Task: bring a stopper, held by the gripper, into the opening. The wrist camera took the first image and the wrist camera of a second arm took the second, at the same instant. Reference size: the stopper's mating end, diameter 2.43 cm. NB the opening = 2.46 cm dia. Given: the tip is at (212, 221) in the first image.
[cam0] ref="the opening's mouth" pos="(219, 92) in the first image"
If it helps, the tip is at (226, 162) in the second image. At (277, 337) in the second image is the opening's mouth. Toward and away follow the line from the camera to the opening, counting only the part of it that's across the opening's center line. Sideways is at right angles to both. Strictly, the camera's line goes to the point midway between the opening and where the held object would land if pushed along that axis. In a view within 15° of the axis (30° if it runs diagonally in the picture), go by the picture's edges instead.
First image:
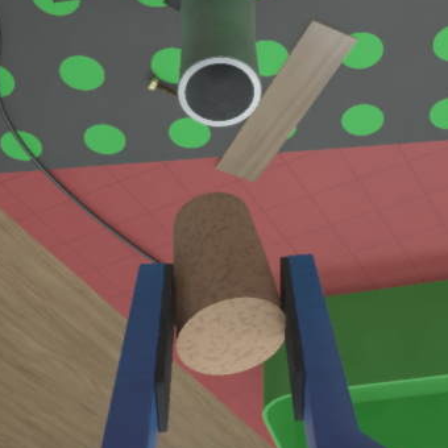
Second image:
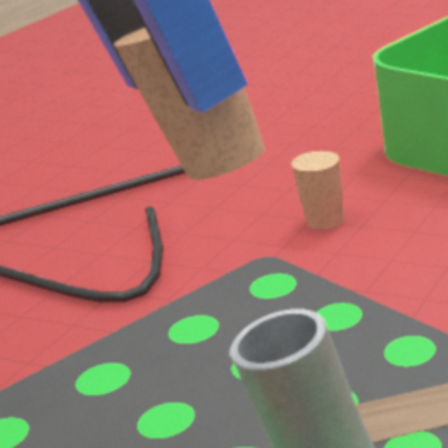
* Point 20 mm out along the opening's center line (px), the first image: (220, 127)
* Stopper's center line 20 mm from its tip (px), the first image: (222, 279)
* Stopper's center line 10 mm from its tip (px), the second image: (210, 126)
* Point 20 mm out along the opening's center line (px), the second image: (254, 282)
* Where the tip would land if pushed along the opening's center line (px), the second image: (295, 332)
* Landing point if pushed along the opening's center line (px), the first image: (212, 103)

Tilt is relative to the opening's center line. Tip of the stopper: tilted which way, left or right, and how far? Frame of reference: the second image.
3° to the right

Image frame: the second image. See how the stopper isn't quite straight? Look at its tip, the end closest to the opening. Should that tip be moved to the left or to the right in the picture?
Left

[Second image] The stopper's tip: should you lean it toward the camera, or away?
away

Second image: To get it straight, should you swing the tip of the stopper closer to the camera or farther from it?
farther
